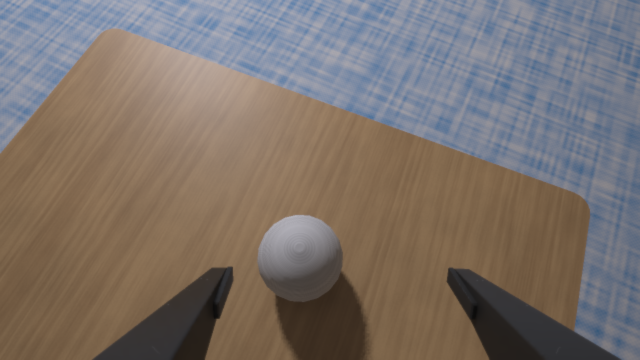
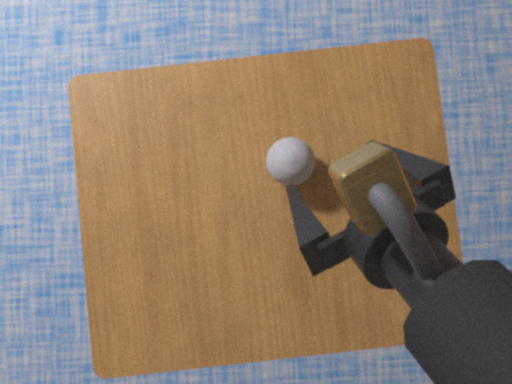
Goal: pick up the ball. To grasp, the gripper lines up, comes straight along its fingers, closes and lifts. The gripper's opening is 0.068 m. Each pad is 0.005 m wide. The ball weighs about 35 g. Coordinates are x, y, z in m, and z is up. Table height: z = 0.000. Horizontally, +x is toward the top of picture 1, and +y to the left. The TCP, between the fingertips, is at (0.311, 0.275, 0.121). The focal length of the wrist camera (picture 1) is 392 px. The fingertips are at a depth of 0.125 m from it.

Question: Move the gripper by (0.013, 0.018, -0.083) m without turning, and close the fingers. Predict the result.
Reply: It slips out of the fingers as they lift.

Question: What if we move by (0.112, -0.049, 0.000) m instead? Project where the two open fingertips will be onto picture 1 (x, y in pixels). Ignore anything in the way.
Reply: (369, 10) and (524, 13)

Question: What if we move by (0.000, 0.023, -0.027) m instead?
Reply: (185, 285) and (364, 286)

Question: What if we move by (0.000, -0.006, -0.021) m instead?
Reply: (258, 283) and (443, 284)

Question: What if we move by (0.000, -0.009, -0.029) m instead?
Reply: (269, 286) and (444, 287)
